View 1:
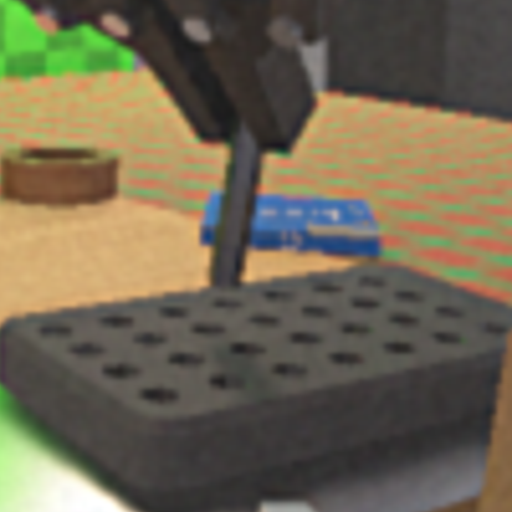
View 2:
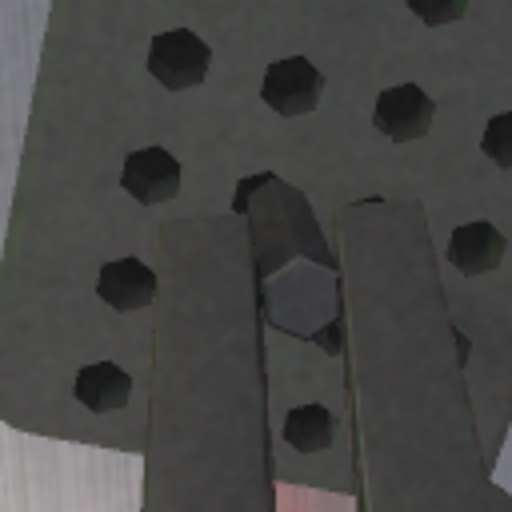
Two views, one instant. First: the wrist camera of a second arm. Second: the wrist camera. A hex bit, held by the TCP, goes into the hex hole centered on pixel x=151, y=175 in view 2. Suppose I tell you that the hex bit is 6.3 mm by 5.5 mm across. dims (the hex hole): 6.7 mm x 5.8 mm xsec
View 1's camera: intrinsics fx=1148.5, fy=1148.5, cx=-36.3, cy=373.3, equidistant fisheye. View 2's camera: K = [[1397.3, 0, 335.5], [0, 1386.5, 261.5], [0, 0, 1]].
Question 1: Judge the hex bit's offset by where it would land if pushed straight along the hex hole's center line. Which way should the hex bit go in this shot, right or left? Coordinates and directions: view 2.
It should go left.

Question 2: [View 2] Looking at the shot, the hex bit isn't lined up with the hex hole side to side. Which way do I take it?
Left

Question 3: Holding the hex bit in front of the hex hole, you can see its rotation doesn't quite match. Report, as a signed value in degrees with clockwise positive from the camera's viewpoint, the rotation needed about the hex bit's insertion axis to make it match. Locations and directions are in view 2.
+19 degrees

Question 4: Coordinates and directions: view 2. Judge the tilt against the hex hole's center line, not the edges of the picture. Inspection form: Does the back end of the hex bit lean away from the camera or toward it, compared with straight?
The back end leans 11° toward the camera.

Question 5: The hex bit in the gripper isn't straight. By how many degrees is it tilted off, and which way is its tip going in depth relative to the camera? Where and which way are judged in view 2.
11°, tip away from the camera
